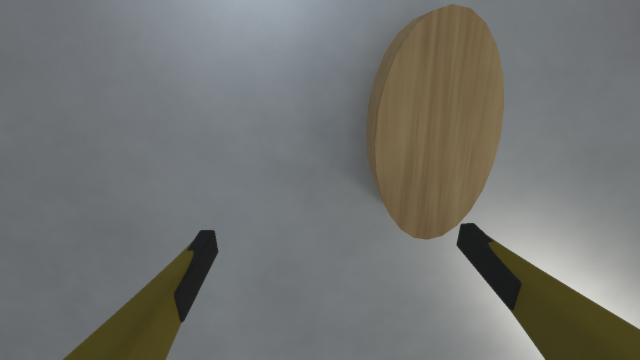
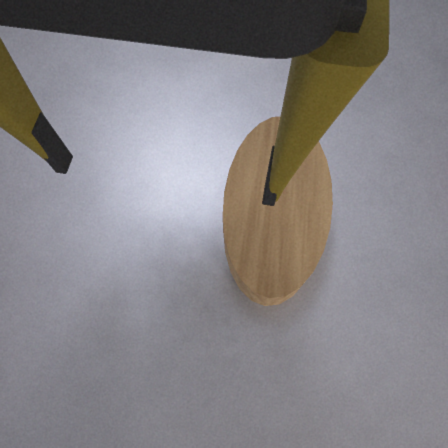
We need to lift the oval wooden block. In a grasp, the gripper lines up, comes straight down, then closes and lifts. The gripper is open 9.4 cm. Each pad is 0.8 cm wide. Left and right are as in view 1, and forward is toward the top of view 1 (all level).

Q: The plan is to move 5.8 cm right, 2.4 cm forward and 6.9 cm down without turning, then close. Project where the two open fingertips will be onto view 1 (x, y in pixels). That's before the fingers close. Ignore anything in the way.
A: (346, 137) and (504, 134)

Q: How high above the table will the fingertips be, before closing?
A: 0.8 cm

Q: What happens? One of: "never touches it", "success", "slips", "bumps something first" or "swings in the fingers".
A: success

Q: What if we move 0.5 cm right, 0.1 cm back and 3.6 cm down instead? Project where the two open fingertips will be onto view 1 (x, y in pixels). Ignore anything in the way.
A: (248, 201) and (432, 196)

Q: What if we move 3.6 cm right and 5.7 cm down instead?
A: (310, 183) and (470, 179)
